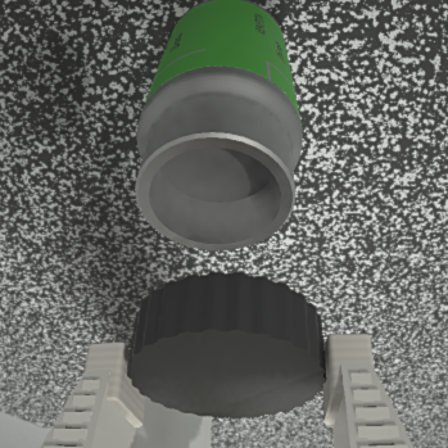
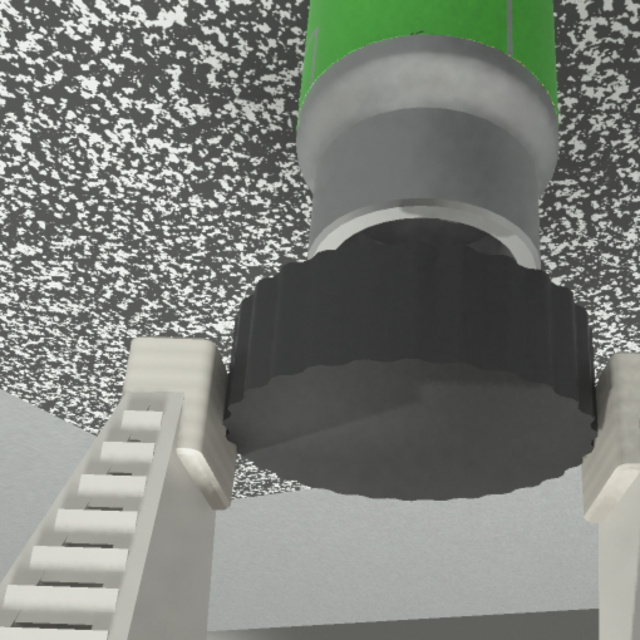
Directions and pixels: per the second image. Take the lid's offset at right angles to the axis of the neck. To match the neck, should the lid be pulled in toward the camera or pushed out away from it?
Pushed out
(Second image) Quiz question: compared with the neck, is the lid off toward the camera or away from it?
Toward it
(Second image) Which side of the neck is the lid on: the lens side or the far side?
the lens side
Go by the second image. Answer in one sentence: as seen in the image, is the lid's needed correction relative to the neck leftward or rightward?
Its needed correction is rightward.
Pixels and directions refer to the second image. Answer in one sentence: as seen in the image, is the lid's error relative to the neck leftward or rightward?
Its error is leftward.
